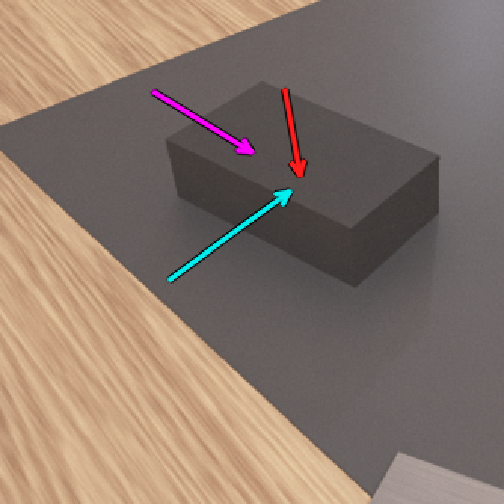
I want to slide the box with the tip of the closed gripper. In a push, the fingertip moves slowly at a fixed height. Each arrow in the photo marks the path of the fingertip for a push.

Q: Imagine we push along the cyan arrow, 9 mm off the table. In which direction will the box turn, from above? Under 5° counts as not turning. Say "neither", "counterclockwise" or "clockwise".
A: neither
